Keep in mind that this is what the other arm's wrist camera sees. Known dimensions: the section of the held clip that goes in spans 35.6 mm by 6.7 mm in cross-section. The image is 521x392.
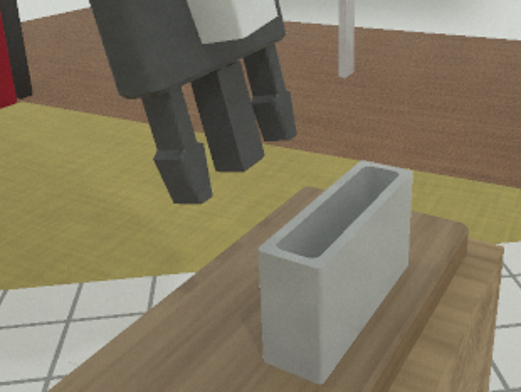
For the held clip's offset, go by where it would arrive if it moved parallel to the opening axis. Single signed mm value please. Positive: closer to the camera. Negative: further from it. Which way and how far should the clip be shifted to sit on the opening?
4.9

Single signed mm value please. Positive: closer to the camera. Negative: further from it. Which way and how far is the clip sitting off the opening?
-4.9

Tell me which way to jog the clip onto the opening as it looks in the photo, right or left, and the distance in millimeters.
Right, 19.3 millimeters

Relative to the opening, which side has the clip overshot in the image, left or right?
Left

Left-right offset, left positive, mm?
19.3 mm

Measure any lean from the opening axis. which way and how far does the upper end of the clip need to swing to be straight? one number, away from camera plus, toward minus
-4°

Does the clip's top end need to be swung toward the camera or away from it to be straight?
The top end needs to be swung toward the camera.

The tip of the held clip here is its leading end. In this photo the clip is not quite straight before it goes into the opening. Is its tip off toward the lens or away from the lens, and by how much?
Toward the lens, 4°

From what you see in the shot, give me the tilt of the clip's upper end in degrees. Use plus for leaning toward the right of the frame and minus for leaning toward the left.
-12°

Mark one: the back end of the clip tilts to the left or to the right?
left
